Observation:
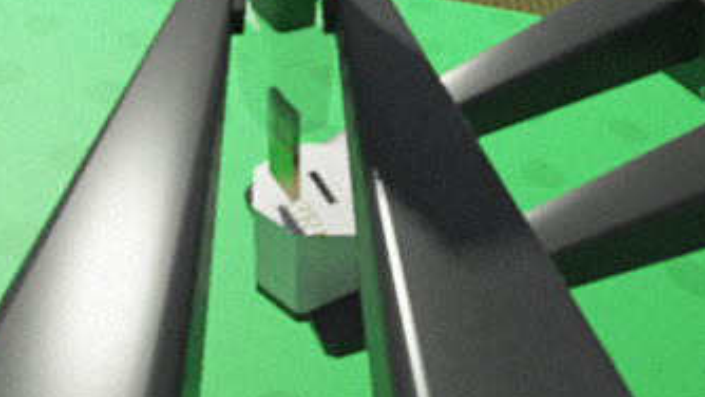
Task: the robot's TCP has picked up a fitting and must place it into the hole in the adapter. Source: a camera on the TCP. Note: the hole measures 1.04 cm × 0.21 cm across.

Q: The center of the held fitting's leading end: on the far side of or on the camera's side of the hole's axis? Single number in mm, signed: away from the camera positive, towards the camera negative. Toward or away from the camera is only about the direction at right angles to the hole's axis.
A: -5
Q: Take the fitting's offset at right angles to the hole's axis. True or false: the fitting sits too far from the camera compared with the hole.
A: False
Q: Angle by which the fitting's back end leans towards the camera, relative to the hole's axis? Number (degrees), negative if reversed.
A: 0
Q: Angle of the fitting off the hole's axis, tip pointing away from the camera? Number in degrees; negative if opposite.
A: 0
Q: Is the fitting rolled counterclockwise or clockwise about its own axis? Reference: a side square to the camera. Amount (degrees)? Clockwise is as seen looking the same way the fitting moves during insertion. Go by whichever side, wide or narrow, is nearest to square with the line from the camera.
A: Counterclockwise, 26°
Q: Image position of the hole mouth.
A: (322, 187)
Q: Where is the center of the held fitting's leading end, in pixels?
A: (283, 186)
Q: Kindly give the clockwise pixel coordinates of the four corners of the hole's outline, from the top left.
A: (306, 172), (316, 169), (339, 202), (328, 205)
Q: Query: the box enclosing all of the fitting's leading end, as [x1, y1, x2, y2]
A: [268, 170, 299, 203]
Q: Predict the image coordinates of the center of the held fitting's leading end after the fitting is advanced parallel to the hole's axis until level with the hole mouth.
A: (284, 203)
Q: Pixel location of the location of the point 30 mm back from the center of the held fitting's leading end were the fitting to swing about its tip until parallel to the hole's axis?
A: (281, 42)
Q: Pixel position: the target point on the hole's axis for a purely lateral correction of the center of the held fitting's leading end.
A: (322, 170)
